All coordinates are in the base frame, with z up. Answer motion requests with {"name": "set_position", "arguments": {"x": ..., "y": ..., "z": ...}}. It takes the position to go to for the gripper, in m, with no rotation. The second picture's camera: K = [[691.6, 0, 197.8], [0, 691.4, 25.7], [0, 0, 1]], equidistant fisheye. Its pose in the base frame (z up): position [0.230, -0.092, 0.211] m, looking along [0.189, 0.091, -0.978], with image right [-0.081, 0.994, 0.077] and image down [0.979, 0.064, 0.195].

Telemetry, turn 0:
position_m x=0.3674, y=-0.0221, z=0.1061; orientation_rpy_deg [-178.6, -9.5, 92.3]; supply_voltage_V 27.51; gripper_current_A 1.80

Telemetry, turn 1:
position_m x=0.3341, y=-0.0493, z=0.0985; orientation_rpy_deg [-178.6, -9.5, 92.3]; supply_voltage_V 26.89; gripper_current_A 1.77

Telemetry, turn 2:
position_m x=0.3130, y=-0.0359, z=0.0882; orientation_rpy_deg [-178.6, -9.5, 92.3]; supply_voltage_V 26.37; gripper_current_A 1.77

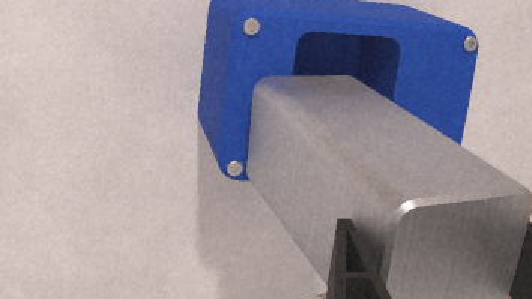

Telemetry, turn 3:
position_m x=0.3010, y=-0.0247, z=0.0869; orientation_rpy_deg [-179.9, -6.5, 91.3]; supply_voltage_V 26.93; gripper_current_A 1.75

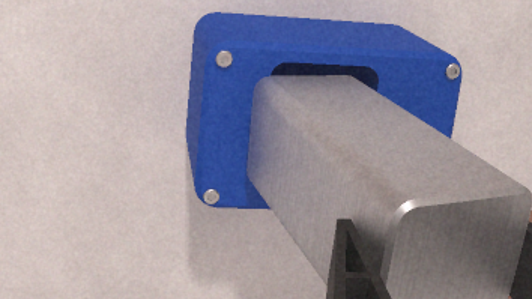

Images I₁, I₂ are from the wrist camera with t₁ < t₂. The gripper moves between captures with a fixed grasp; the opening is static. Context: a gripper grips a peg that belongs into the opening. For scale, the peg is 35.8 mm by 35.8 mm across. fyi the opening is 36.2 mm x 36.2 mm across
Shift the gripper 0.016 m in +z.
{"name": "set_position", "arguments": {"x": 0.3010, "y": -0.0247, "z": 0.1029}}

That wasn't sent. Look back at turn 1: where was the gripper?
x=0.3341, y=-0.0493, z=0.0985

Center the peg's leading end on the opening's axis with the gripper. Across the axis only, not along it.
{"name": "set_position", "arguments": {"x": 0.2981, "y": -0.0185, "z": 0.0869}}
